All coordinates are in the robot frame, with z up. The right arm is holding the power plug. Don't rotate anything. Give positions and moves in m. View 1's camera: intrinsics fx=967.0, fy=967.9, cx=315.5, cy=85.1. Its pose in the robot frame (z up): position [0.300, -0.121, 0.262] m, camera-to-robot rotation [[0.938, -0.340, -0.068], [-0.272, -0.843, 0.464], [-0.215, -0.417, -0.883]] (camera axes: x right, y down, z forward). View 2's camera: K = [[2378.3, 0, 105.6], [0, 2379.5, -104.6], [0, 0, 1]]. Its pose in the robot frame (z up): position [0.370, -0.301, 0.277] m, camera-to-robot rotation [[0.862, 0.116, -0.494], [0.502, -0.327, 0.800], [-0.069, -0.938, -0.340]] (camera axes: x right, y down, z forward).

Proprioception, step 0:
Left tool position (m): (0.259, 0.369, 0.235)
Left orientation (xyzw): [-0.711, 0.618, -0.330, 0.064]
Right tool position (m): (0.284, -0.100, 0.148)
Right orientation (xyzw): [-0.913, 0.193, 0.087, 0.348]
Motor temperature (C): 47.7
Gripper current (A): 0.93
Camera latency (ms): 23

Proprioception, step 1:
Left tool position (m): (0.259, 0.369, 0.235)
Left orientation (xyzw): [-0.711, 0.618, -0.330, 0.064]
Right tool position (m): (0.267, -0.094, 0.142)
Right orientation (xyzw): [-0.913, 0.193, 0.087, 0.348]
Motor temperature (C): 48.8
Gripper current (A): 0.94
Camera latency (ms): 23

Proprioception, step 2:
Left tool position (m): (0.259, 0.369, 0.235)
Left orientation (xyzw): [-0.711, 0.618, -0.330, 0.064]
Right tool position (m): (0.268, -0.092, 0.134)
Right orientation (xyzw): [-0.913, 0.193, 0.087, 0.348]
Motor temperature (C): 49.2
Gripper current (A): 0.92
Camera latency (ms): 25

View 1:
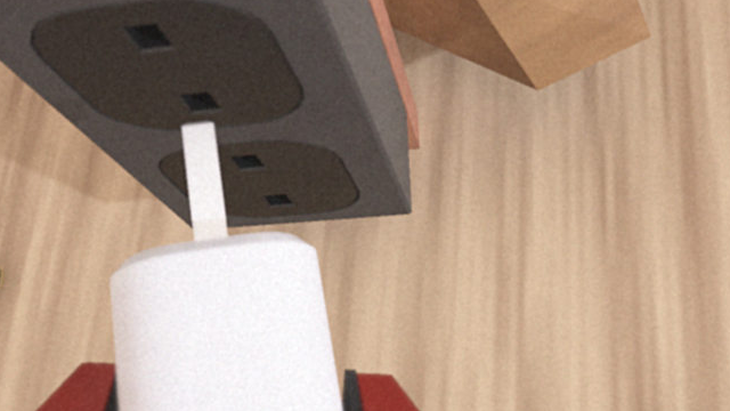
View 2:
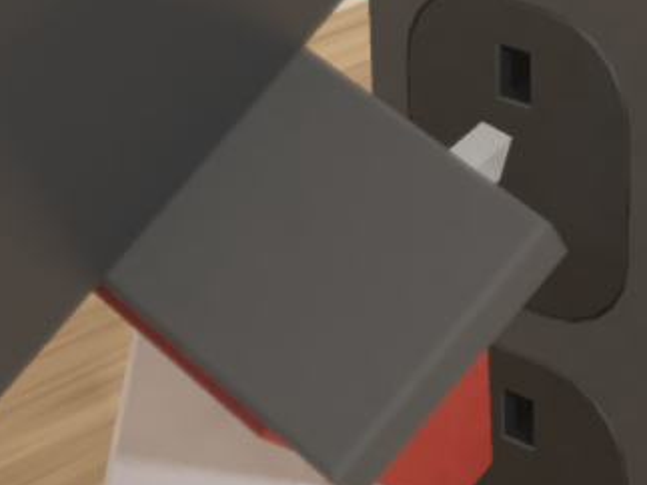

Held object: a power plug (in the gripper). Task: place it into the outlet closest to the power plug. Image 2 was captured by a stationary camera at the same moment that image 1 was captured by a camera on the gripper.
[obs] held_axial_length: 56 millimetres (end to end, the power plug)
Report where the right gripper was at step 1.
(0.267, -0.094, 0.142)
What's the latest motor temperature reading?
49.2 C
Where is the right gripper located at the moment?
(0.268, -0.092, 0.134)
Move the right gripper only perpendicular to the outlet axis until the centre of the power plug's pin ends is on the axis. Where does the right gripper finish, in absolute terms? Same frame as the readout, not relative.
(0.265, -0.091, 0.136)
